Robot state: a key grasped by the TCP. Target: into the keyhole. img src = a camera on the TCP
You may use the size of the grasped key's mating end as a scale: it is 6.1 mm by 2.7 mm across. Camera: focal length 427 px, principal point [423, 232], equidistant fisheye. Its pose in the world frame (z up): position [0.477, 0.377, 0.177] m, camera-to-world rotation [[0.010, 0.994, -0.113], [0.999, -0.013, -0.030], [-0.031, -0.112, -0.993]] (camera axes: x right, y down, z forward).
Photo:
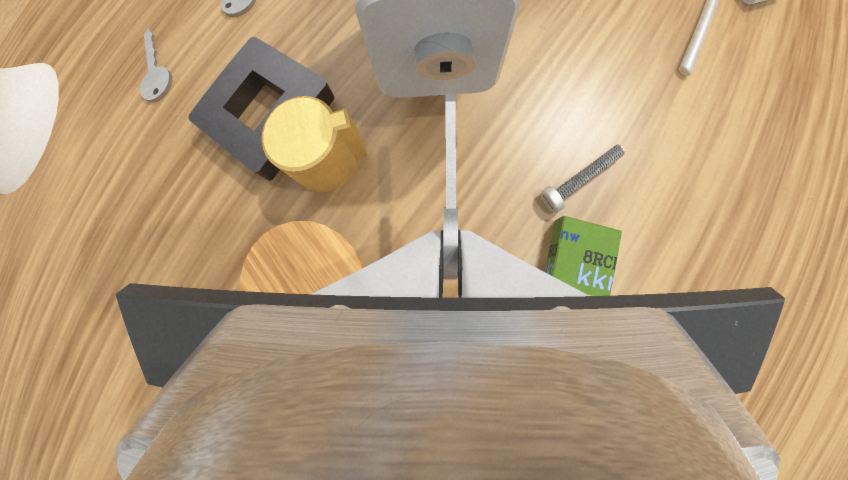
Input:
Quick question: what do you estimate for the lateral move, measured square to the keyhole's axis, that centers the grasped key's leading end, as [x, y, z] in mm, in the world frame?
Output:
[0.0, -0.5, -0.6]

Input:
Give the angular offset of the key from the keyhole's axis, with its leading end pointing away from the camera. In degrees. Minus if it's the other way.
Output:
-7.8

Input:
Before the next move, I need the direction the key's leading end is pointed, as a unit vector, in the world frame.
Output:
[-0.99, 0.02, 0.14]

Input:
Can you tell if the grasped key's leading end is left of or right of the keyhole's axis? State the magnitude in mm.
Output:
right, 0.5 mm

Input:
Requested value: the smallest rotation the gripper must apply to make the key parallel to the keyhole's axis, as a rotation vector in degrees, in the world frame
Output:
[0, -8, 4]

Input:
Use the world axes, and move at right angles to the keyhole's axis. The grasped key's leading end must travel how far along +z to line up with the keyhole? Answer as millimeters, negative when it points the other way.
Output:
-0.6

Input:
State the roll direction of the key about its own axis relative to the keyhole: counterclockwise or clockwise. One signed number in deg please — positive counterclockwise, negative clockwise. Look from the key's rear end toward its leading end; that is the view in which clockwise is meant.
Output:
+2.2

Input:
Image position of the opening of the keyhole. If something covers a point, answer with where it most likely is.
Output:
[445, 66]

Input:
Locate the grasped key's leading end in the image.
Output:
[450, 94]

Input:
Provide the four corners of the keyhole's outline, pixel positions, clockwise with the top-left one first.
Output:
[440, 61], [451, 61], [451, 71], [440, 72]

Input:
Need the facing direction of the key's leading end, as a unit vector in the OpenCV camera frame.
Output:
[0.00, -1.00, -0.03]

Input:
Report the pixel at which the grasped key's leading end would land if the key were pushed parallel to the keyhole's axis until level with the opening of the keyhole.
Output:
[447, 65]
